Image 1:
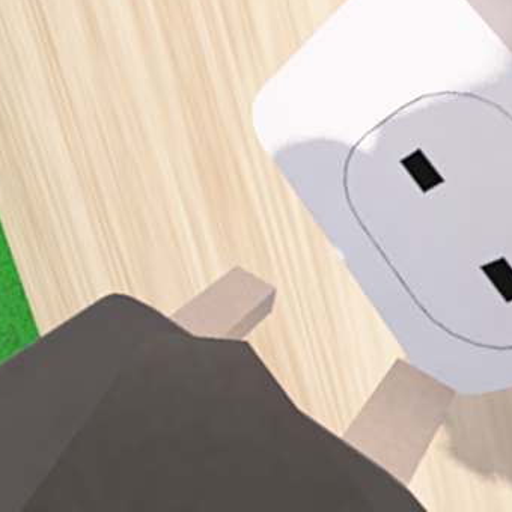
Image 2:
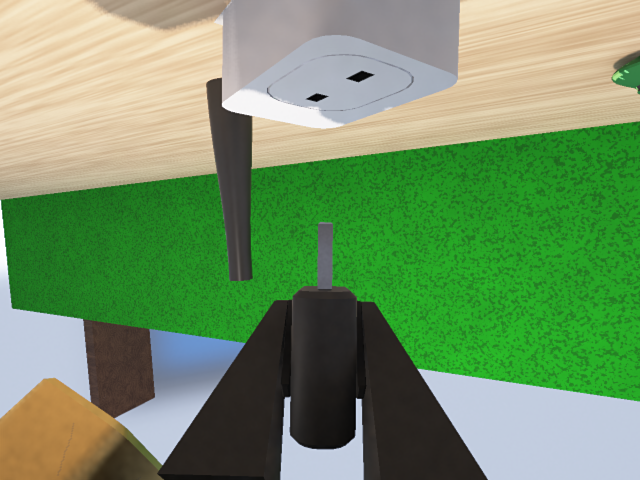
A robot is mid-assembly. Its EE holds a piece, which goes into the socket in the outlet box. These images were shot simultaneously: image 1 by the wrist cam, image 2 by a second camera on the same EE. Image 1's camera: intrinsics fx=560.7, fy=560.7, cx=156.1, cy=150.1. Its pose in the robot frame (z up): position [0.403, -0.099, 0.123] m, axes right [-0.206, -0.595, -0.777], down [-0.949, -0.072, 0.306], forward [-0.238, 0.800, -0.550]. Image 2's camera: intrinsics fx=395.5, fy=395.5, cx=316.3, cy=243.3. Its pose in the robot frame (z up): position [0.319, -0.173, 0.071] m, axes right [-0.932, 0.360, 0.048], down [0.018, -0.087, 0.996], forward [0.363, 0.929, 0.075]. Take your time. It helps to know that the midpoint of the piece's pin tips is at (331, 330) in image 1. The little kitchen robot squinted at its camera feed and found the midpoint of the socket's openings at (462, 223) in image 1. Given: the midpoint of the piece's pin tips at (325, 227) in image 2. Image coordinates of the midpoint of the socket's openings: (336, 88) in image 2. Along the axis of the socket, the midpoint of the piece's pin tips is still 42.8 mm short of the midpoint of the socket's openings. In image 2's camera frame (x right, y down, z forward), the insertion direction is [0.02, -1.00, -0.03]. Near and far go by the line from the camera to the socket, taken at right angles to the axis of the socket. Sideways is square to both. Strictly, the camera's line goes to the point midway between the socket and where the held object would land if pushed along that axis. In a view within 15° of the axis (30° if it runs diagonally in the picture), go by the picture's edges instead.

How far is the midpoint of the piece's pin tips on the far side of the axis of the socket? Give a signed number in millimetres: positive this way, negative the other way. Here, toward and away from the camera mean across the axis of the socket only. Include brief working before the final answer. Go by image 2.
Image 2: leading end at (325, 227), socket at (336, 88)
Image 1: leading end at (331, 330), socket at (462, 223)
Let g be the gap along the axis, d the offset away from image 2's camera, and s the offset to the right in image 2
s ≈ -2.6 mm
In image 2 it looks 40.0 mm out along the axis: 0.94 g + 0.34 d = 40.0
In image 1 it looks -0.3 mm across the axis (down is positive): -0.91 d + 0.4 s = -0.3
Solving: g = 42.8 mm, d = -0.8 mm
Answer: -0.8
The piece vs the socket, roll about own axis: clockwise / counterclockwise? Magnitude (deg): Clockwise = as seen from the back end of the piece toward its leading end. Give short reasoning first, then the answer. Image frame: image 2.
Across its leading end, its midline runs from (319, 227) to (332, 227)
Matched to the socket, that would run from (320, 227) to (330, 228)
So it's rolled about 35° counterclockwise
Answer: Counterclockwise, 35°
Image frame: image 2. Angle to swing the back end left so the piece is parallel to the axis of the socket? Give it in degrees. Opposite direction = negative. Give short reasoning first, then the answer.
Leading end at (325, 227)
50 mm back along its center line: (323, 393)
If it were straight, that would be at (322, 388)
The difference has a component of 1.2 px right
At about 3.28 px/mm, that's 1.2 / 3.28 = 0.4 mm
Its back end leans asin(0.4 / 50) = 0° that way
Answer: 0
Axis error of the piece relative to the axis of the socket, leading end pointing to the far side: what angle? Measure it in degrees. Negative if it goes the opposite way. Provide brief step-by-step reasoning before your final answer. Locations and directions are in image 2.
If it were straight, the piece would be seen about 89° from end-on
It's seen about 84° from end-on
Its back end leans 89 - 84 = 5° to the near side, so its leading end points to the far side
Answer: 5
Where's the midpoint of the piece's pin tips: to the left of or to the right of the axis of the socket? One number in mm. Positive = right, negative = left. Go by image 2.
-2.6
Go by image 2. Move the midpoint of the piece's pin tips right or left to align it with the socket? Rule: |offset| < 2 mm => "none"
Right
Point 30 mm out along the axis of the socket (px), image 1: (373, 298)
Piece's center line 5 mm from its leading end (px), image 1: (311, 352)
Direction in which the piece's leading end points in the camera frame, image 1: [0.68, -0.31, 0.67]
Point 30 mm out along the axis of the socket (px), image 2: (334, 186)
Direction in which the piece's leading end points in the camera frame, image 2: [0.02, -1.00, 0.07]
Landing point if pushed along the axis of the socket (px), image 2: (328, 87)
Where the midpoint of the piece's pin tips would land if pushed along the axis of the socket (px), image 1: (471, 213)
